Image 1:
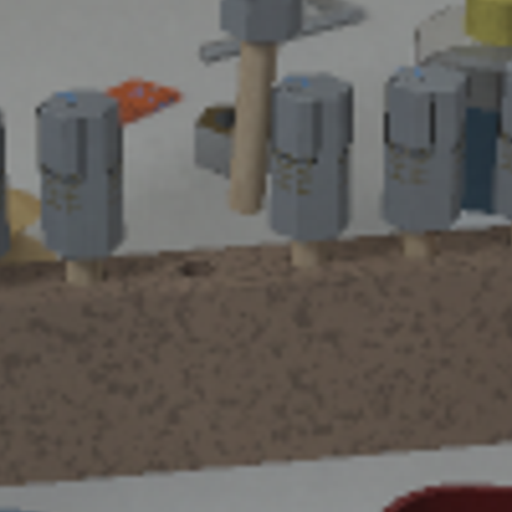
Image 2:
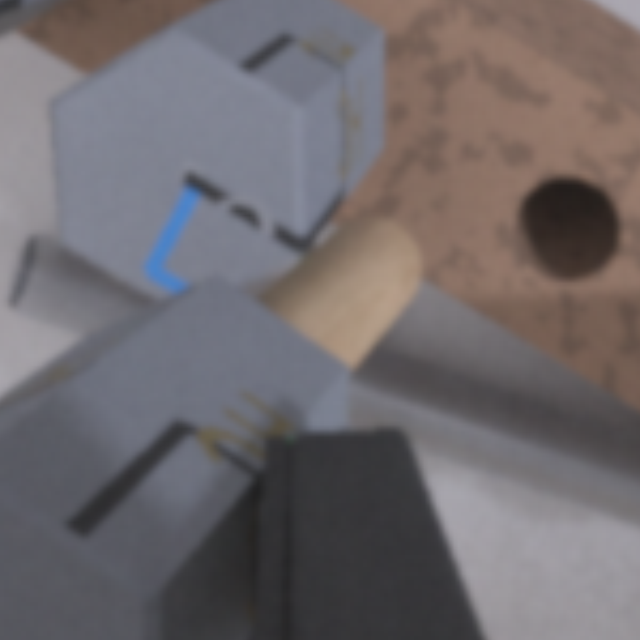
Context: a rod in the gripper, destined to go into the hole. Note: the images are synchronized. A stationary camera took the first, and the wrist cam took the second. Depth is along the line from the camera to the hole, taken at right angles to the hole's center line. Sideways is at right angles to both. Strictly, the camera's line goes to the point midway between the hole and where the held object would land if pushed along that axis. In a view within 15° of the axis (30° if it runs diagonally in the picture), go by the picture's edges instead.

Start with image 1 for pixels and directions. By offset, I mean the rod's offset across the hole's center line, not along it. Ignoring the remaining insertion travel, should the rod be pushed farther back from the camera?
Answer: No.
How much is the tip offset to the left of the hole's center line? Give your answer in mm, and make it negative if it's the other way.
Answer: -11.3
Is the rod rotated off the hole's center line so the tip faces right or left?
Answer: Left
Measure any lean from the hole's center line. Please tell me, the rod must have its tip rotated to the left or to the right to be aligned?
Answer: To the right.
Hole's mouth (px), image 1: [197, 268]
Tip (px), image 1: [245, 207]
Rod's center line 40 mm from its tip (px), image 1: [259, 43]
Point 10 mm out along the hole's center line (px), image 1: [197, 228]
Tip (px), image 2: [371, 267]
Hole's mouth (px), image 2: [566, 230]
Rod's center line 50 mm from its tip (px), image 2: [178, 462]
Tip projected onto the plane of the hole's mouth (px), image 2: [390, 235]
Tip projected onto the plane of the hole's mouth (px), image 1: [245, 248]
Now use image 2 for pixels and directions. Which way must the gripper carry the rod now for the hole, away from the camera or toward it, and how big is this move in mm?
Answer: Toward the camera, 6.4 mm.
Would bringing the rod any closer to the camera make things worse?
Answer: No
